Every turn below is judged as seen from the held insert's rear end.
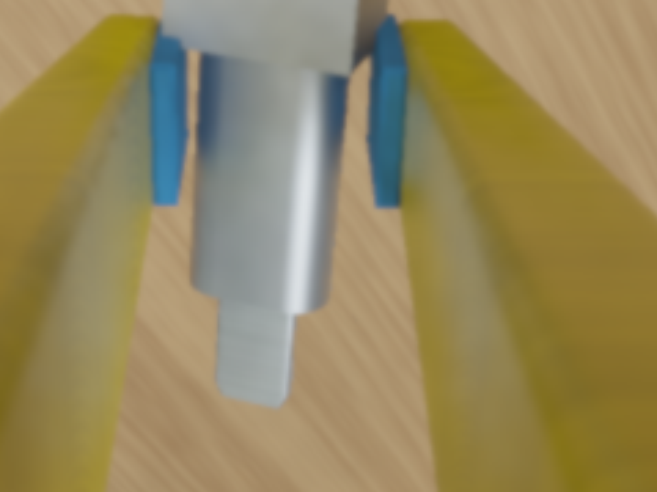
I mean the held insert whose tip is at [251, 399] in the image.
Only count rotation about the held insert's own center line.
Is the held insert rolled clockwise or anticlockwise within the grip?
Clockwise

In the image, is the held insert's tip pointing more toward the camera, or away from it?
Away
